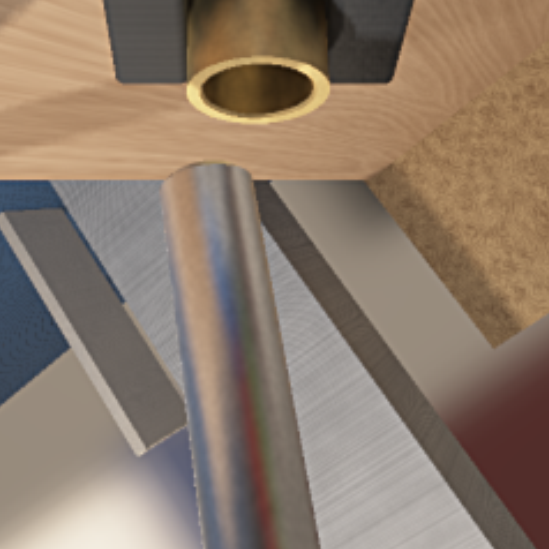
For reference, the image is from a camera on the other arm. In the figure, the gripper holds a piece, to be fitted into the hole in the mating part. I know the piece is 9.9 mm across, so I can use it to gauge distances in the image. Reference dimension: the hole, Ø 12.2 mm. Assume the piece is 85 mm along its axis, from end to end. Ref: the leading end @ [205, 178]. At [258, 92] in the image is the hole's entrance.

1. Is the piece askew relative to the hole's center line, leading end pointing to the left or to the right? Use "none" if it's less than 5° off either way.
Left

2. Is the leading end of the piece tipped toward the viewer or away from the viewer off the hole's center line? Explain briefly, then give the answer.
If it were straight, the piece would be seen about 69° from end-on
It's seen about 64° from end-on
Its back end leans 69 - 64 = 5° toward the viewer, so its leading end points away from the viewer
Answer: Away

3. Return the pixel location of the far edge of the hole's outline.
[256, 116]

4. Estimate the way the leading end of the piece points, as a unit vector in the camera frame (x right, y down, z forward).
[-0.15, -0.88, 0.45]

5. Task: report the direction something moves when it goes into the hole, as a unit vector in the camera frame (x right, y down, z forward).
[0.00, -0.93, 0.37]

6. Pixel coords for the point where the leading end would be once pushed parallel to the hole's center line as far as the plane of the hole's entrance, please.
[205, 95]
